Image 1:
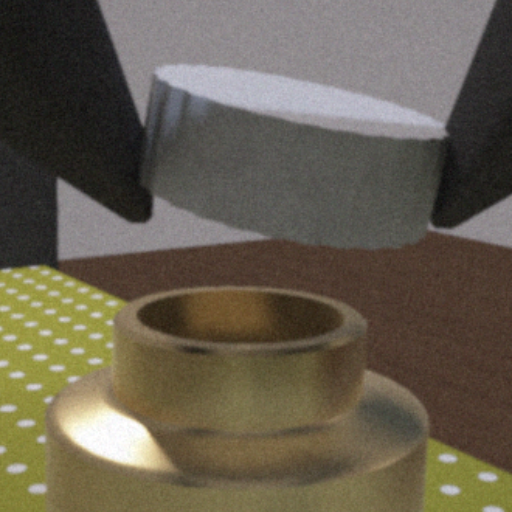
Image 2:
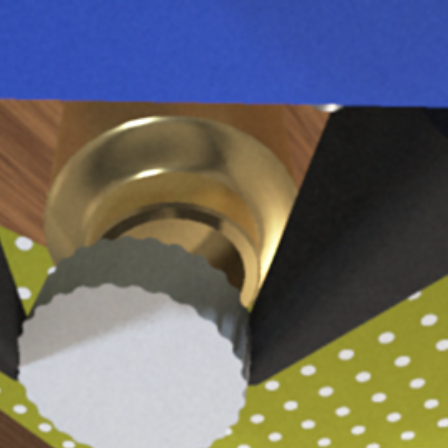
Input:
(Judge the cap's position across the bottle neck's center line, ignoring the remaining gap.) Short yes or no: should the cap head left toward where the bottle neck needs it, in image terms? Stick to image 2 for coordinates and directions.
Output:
No
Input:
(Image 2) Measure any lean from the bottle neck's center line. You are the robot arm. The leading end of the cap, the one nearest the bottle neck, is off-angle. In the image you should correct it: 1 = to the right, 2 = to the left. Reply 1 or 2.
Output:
2
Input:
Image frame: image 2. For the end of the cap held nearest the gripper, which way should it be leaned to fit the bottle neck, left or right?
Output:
right
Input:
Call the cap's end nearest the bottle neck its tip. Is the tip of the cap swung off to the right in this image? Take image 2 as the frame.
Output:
Yes.
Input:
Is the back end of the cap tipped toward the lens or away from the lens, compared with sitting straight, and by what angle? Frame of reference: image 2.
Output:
Toward the lens, 6°
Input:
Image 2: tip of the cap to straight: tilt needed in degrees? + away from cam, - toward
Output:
-6°
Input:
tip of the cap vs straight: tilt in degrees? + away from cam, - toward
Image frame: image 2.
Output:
+6°
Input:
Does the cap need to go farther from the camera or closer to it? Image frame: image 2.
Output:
Farther from the camera, by 3.4 mm.
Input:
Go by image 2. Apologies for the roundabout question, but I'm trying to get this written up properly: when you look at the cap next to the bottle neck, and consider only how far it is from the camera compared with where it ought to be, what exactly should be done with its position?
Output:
Move it farther from the camera
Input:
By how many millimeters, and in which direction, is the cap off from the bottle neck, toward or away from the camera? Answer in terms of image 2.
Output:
3.4 mm toward the camera
